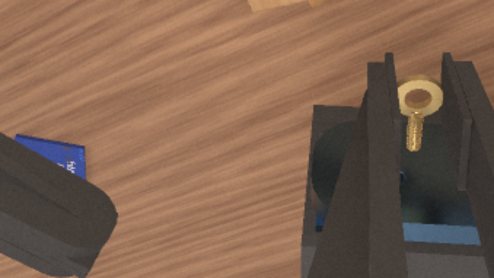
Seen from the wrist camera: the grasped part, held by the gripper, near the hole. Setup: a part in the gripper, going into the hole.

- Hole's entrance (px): (396, 176)
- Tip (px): (413, 146)
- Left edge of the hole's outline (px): (388, 175)
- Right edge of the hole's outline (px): (404, 178)
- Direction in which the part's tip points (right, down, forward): [0.05, 0.70, 0.71]
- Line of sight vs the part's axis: 43.8 degrees
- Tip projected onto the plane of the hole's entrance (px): (411, 160)
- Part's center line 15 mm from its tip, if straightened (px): (420, 104)
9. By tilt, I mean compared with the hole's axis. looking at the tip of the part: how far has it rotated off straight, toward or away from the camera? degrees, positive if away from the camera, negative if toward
+3.0°
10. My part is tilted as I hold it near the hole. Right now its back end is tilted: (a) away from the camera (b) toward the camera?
b
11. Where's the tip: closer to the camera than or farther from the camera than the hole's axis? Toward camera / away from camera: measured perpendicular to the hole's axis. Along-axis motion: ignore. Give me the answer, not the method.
Farther
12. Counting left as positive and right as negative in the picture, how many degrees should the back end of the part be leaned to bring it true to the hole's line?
-2.9°
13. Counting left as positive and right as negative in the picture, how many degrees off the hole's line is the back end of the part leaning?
2.9°
